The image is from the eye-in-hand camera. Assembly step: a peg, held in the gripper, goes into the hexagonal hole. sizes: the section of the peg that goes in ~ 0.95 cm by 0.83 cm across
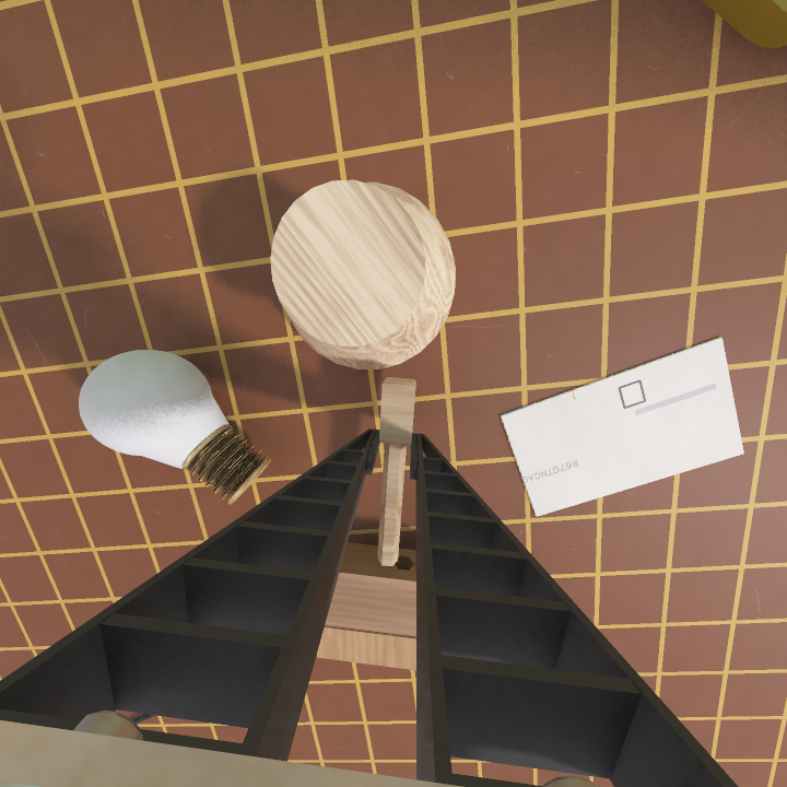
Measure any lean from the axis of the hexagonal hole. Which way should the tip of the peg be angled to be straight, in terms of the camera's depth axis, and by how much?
Away from the camera, 3°
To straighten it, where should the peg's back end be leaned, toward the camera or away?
It should be leaned toward the camera.
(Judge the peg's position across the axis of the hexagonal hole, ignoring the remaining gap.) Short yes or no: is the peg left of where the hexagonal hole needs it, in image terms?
Yes
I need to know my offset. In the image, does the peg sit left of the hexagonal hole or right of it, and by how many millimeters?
Left of it, 7.8 mm
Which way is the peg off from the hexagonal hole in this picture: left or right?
left
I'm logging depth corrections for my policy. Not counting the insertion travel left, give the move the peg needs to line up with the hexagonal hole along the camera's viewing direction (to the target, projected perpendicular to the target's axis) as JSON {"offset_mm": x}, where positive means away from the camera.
{"offset_mm": 5.0}
